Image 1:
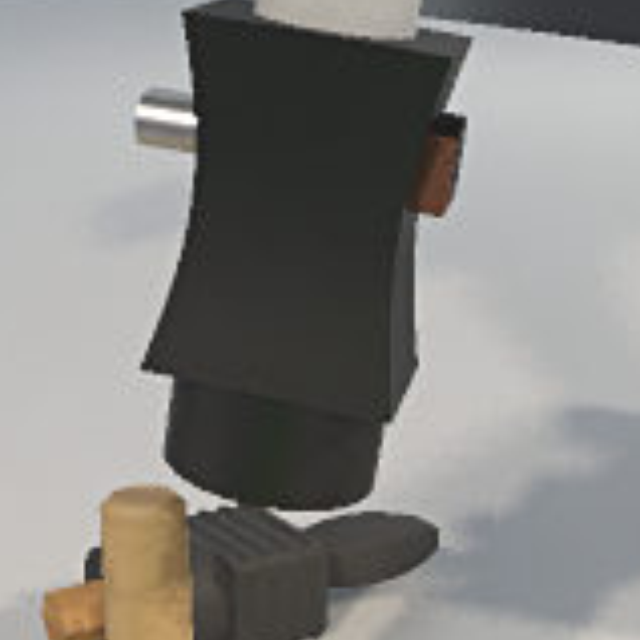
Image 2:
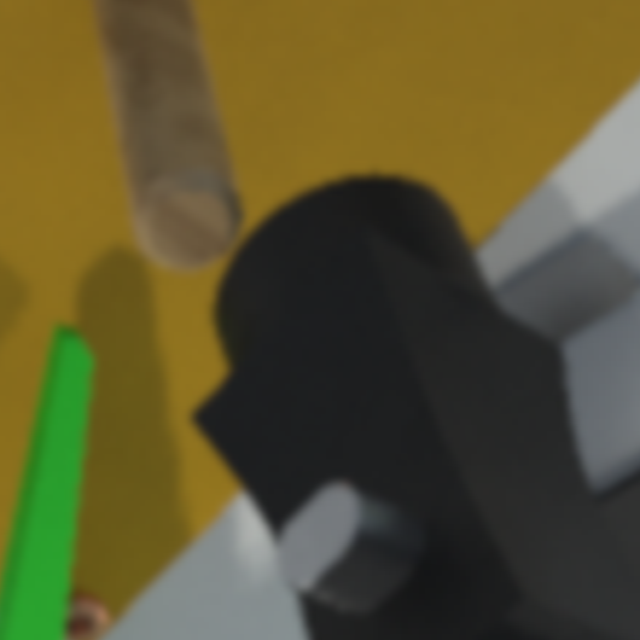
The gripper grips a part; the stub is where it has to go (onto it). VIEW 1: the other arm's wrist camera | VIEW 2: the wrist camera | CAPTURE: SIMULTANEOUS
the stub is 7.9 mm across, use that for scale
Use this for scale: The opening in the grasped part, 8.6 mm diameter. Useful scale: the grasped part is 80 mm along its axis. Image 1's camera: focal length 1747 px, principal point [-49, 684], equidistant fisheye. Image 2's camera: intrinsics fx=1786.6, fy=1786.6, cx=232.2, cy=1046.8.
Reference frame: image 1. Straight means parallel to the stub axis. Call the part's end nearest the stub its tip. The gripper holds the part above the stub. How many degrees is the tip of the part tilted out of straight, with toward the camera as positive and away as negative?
-2.7°
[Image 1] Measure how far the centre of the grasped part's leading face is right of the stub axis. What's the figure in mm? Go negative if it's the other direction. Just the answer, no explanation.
+11.4
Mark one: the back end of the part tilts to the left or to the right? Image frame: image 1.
right
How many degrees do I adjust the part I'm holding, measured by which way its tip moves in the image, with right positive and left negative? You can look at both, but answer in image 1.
10.1°
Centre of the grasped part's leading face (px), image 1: [268, 469]
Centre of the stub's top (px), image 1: [142, 495]
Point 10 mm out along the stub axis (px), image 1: [136, 389]
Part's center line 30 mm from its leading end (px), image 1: [318, 141]
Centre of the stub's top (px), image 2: [190, 229]
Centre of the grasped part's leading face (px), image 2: [338, 286]
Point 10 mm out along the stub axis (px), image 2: [208, 318]
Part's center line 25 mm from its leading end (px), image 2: [449, 547]
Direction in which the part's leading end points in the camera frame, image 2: [-0.27, -0.87, 0.40]
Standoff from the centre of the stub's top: 1.8 mm
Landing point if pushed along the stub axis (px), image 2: [334, 270]
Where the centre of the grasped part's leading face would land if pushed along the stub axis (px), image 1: [269, 488]
